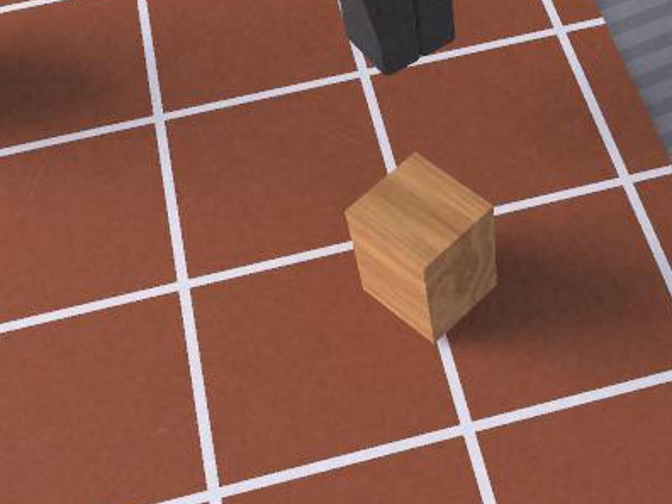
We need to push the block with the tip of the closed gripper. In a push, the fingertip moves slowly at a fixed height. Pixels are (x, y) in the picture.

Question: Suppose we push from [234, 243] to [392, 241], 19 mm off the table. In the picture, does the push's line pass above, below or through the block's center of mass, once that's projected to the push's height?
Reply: Through it

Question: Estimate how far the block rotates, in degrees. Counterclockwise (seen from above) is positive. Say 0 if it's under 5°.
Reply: 0
